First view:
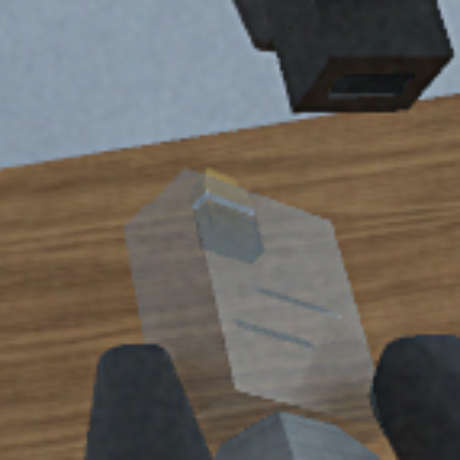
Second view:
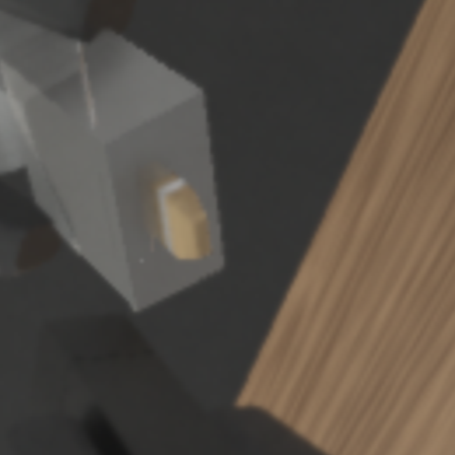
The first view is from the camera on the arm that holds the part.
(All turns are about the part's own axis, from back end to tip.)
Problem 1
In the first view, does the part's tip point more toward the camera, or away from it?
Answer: Away
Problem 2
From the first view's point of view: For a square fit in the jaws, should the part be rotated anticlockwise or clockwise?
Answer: Anticlockwise
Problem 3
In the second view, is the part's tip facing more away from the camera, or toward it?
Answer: Toward
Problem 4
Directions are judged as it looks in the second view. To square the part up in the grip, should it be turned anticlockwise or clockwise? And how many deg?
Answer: 29° clockwise
